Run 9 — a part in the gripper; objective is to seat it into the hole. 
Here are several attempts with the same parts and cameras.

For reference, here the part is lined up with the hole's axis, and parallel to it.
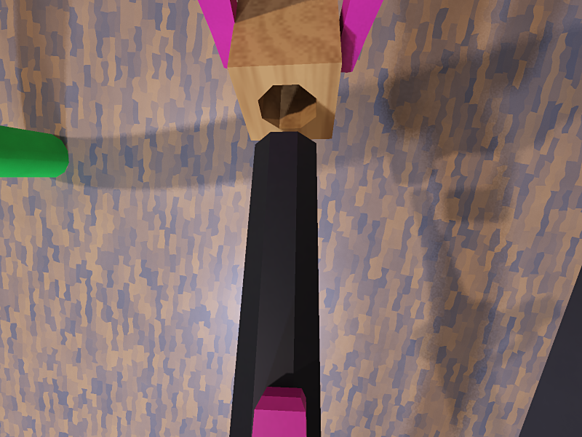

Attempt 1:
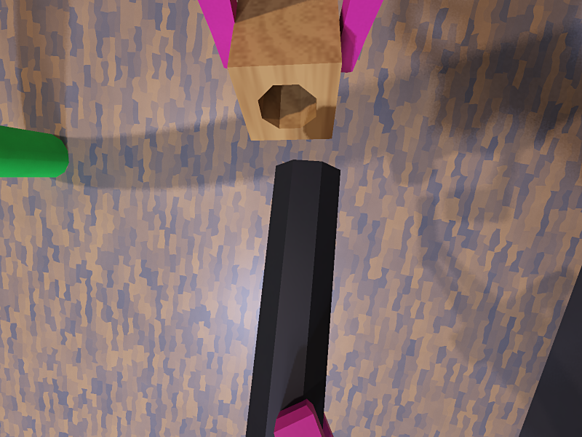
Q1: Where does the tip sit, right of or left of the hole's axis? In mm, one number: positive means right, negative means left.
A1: 6
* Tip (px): (308, 172)

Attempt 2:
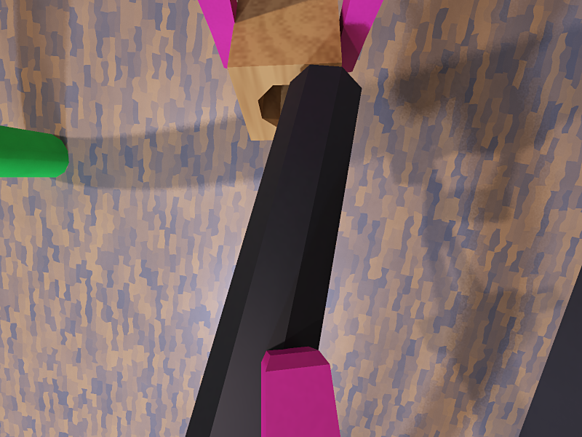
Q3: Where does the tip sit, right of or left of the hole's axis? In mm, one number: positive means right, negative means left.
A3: 9
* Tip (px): (324, 97)

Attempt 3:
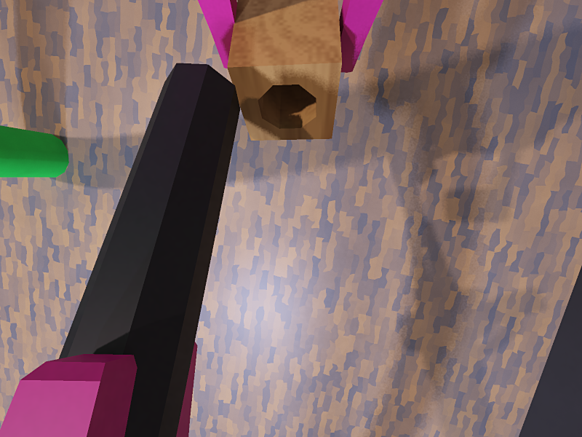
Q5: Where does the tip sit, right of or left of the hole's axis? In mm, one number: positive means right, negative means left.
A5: -21
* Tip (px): (204, 96)

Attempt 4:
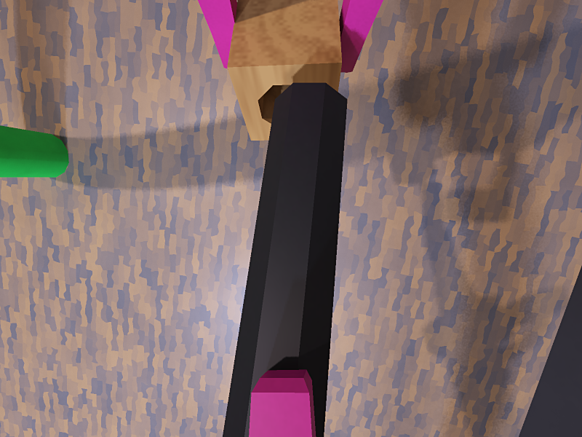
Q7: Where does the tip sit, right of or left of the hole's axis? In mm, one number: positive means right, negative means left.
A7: 6
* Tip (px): (311, 109)

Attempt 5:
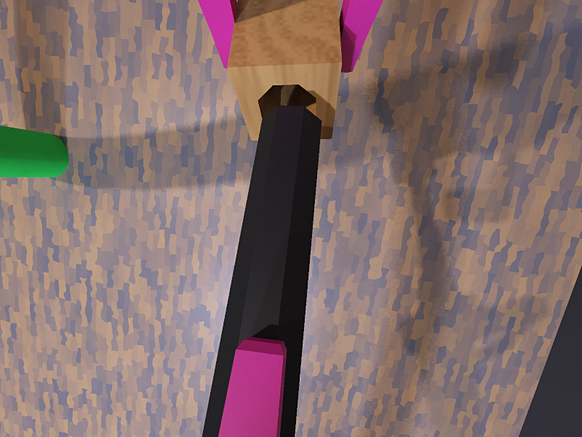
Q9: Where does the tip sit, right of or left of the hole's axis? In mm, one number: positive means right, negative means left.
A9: 1
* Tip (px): (292, 127)

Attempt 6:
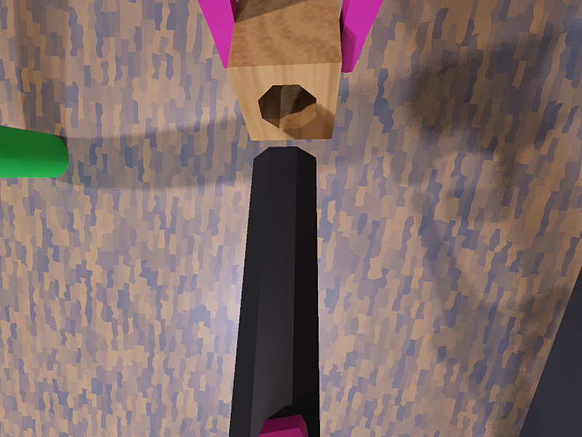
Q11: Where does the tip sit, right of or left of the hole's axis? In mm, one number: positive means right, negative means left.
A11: 0
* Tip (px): (285, 165)

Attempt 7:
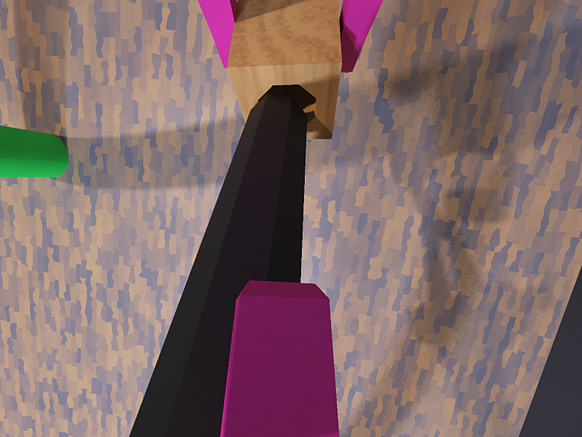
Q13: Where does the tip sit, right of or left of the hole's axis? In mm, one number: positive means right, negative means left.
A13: -3
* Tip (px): (278, 123)
